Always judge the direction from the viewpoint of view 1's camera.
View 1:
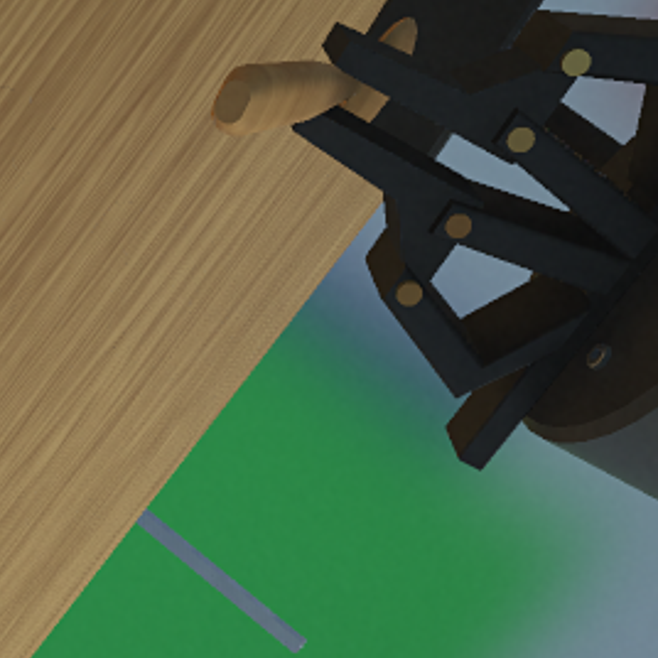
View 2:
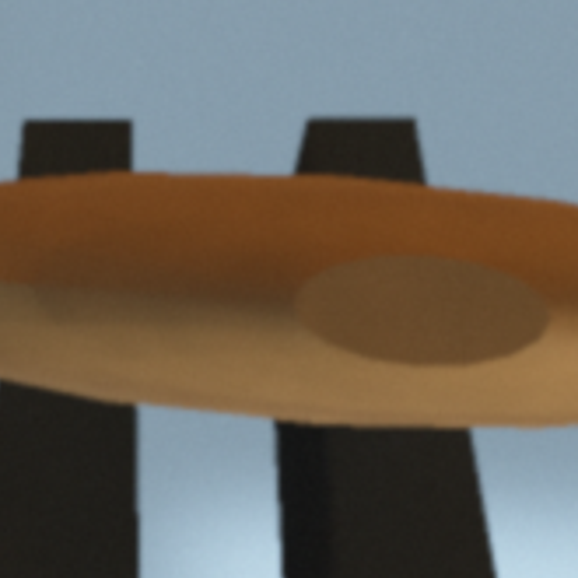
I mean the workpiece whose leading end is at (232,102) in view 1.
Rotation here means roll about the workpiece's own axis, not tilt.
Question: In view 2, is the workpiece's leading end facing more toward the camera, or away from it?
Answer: Away
